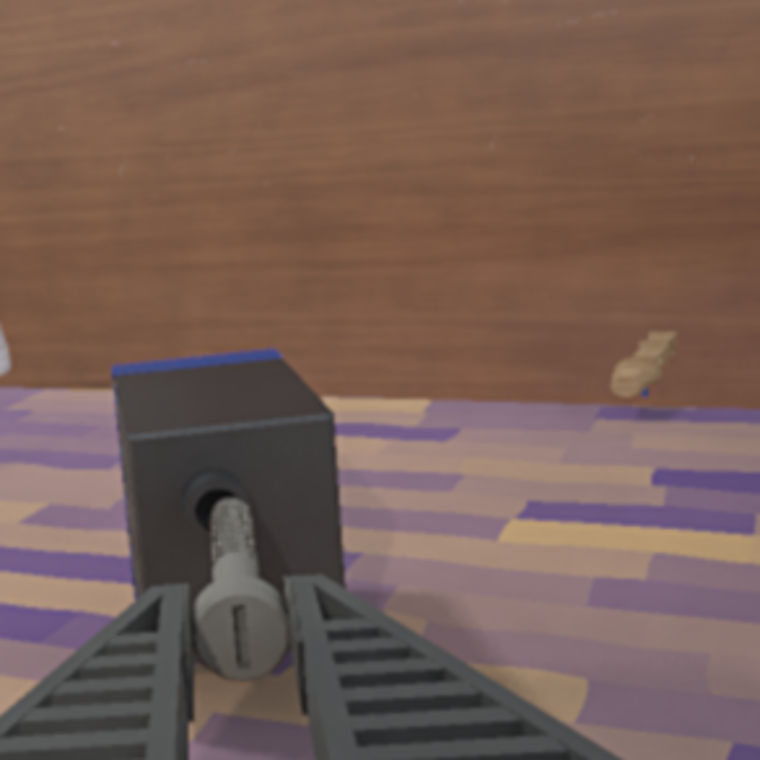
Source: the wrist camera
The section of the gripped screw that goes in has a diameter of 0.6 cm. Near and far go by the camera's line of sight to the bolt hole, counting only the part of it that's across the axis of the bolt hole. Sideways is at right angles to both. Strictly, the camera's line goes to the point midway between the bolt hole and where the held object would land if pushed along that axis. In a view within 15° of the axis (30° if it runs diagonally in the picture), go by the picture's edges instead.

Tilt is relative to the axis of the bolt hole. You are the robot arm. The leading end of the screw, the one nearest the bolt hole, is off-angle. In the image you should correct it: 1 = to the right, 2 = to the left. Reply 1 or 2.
2
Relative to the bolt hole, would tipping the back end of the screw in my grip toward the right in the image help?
Yes
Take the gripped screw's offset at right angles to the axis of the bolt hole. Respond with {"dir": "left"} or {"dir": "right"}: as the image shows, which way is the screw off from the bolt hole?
{"dir": "right"}
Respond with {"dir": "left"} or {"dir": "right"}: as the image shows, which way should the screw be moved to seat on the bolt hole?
{"dir": "left"}
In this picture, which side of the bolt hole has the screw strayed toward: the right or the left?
It has strayed toward the right.
